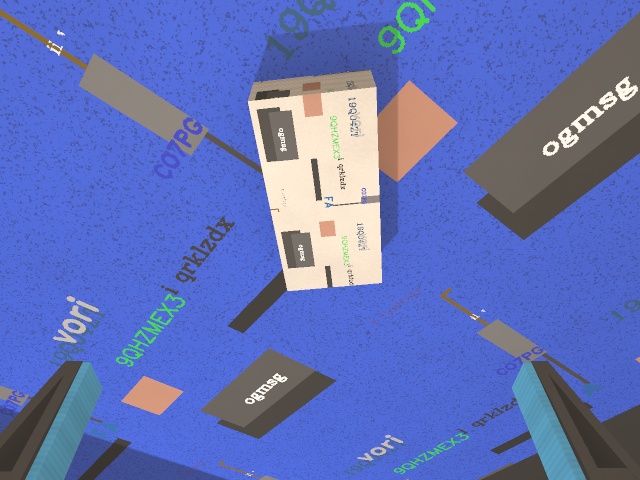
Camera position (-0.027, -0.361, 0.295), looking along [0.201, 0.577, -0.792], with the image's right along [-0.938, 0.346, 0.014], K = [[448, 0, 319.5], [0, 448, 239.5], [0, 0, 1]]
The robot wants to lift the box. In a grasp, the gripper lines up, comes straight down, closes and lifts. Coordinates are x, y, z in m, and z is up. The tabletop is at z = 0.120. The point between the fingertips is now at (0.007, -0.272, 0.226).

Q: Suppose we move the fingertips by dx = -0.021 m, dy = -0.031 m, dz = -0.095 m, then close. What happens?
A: It's held firmly, and lifts cleanly.
